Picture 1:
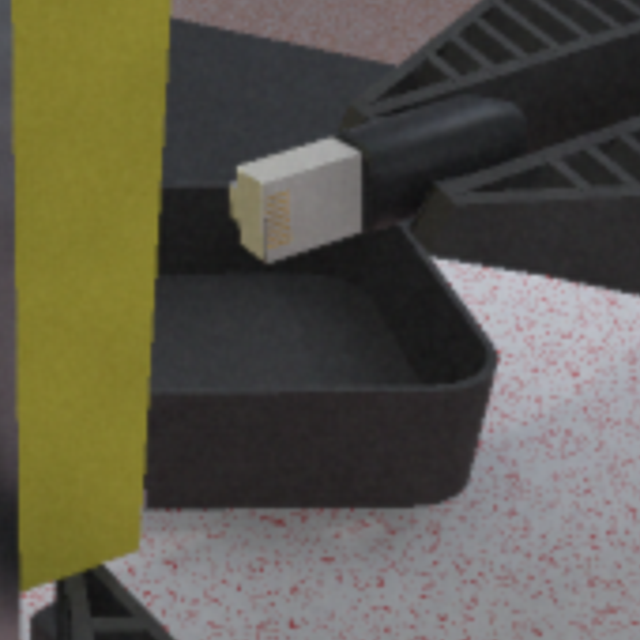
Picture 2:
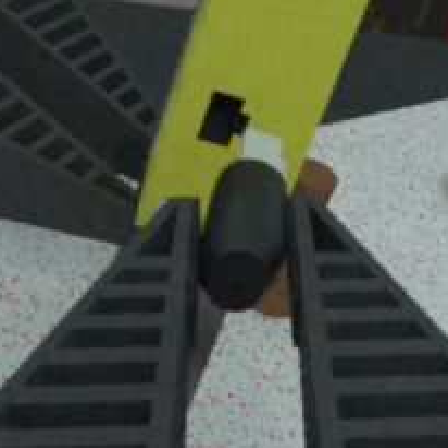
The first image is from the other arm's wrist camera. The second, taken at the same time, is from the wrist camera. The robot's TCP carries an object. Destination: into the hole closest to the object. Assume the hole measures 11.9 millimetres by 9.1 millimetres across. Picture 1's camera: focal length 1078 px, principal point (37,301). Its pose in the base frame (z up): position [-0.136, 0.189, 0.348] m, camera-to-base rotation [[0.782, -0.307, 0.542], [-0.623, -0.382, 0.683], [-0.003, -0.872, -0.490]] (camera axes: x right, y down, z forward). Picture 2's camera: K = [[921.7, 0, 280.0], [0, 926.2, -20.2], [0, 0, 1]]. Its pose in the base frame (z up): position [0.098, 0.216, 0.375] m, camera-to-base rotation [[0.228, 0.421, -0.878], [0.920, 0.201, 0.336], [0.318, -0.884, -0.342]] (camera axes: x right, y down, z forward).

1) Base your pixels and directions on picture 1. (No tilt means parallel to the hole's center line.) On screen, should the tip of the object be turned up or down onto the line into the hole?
up
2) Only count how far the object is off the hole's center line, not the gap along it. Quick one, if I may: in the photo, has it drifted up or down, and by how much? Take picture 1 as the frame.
Up, 8.3 mm
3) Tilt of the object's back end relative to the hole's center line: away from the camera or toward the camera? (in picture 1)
toward
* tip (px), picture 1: (250,215)
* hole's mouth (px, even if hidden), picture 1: (109,316)
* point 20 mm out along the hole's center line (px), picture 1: (242,282)
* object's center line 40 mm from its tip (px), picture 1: (502,135)
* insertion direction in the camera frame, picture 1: [-0.90, 0.22, -0.39]
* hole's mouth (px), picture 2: (220,119)
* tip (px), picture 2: (252,161)
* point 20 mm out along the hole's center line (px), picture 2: (217,174)
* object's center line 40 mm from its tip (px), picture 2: (237,278)
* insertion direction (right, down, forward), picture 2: [-0.03, -0.37, 0.93]
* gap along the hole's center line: 23.7 mm
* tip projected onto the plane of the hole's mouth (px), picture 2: (252,96)
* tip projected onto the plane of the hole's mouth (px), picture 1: (92,251)
